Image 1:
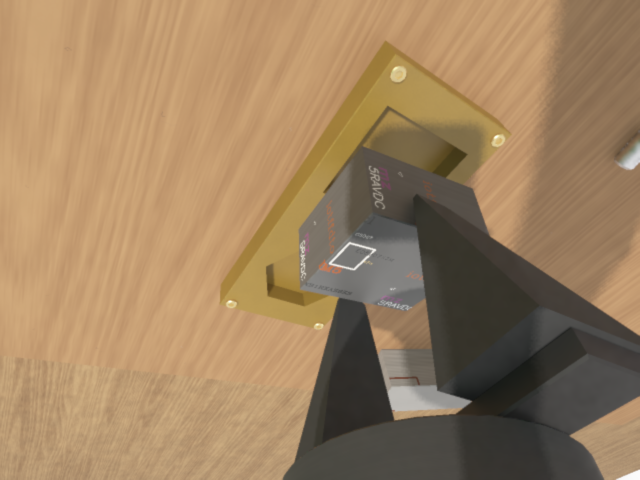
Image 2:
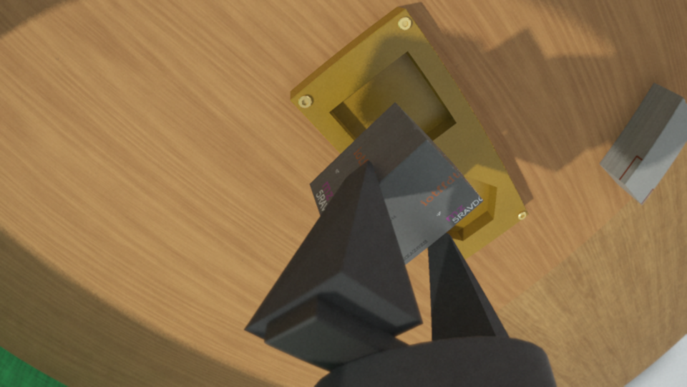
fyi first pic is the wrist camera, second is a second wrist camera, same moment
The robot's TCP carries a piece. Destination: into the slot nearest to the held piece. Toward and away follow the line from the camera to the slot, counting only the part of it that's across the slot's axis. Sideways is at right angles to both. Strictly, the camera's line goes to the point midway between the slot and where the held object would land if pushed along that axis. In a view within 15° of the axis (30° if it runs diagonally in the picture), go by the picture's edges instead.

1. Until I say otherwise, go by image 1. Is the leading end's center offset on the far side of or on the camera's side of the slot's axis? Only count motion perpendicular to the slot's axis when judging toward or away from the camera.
Camera's side
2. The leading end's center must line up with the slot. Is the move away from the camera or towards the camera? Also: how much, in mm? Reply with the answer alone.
Away, 15.4 mm
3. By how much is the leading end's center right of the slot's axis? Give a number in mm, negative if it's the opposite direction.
-11.8
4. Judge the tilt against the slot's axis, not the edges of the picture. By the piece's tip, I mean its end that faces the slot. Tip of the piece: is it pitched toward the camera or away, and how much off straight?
Toward, 8°
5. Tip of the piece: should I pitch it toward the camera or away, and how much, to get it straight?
Away, 8°
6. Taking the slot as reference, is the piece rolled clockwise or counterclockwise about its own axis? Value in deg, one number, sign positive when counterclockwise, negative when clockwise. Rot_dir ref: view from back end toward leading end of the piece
6
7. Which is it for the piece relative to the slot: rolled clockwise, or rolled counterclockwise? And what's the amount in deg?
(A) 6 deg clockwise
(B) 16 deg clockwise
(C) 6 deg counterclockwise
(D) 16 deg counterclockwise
C
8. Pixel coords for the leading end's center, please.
(381, 209)
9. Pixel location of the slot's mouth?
(394, 173)
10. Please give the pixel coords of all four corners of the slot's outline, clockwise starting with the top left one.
(387, 105), (467, 154), (400, 226), (322, 192)
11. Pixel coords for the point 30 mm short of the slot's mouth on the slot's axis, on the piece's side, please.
(412, 211)
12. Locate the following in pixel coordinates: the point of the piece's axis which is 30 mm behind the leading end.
(392, 270)
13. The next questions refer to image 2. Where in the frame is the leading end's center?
(385, 171)
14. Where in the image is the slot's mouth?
(396, 117)
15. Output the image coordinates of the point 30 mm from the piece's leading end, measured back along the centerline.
(411, 214)
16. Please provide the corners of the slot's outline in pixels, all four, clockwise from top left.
(328, 112), (407, 51), (456, 123), (385, 176)
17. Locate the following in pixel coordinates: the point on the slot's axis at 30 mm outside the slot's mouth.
(412, 139)
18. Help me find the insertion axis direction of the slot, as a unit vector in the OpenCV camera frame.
[-0.13, -0.53, 0.84]
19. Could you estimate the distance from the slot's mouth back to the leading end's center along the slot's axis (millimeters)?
36.9 mm
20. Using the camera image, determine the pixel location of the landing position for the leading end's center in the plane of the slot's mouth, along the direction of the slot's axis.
(370, 140)
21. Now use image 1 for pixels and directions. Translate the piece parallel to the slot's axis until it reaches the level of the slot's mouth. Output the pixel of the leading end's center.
(362, 161)
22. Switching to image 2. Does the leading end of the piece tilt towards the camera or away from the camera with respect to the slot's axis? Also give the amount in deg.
Towards, 12 deg
